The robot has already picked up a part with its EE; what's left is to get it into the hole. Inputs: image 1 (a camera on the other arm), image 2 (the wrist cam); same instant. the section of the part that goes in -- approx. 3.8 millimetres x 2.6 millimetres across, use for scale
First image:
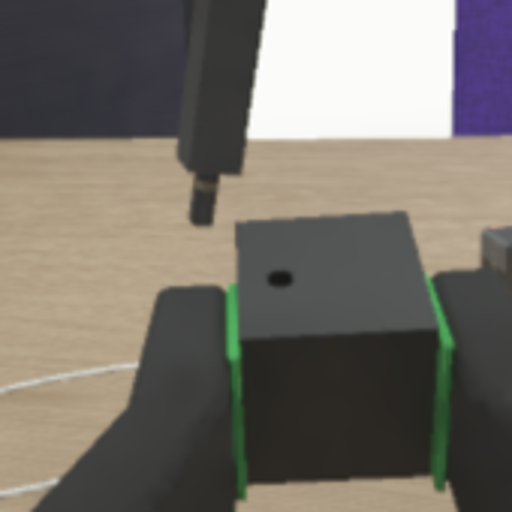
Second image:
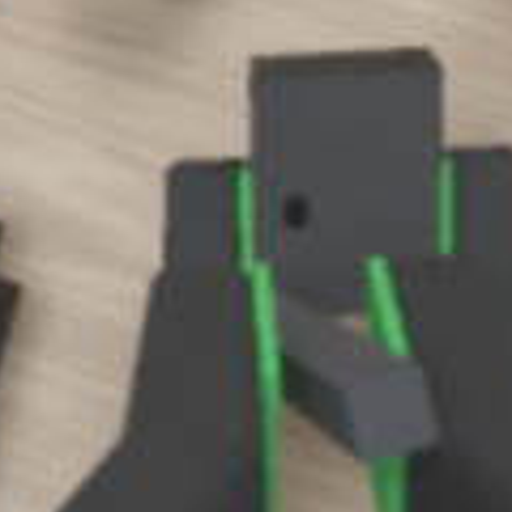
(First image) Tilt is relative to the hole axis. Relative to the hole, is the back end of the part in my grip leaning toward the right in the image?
Yes
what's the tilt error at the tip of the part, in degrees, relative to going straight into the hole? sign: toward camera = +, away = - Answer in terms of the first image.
+9°
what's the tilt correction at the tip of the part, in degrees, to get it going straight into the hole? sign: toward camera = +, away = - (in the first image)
-9°
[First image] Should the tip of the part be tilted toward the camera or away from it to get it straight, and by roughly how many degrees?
Away from the camera, 9°
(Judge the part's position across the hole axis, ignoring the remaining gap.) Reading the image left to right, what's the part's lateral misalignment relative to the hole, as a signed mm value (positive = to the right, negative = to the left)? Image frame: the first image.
-9.2 mm
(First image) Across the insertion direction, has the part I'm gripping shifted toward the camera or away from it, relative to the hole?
It has shifted toward the camera.
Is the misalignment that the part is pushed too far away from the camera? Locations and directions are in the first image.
No
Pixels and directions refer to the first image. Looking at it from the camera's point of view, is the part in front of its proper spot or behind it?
front
